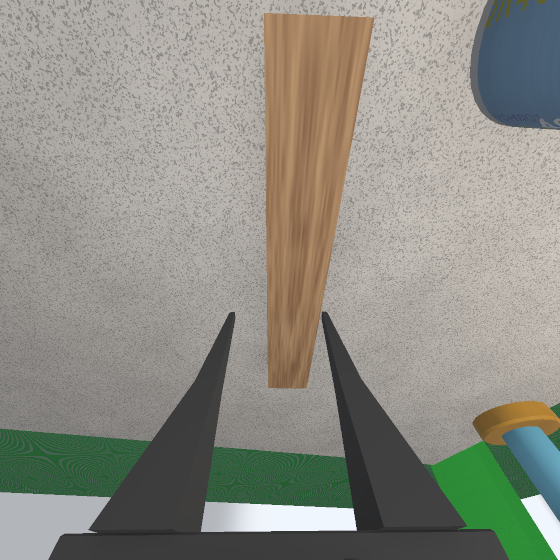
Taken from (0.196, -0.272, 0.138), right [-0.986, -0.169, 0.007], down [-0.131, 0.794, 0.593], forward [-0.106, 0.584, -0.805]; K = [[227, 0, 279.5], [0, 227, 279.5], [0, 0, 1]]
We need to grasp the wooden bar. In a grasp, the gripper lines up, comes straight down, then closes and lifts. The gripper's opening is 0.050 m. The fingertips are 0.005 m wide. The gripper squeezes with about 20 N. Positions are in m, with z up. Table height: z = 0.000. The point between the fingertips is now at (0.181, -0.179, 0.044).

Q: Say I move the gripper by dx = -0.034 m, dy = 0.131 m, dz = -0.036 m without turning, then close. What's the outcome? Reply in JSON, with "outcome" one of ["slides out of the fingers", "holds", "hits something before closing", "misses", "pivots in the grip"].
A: {"outcome": "holds"}

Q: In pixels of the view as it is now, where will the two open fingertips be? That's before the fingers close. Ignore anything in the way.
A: (265, 381) and (313, 381)

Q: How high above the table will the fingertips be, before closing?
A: 0.009 m
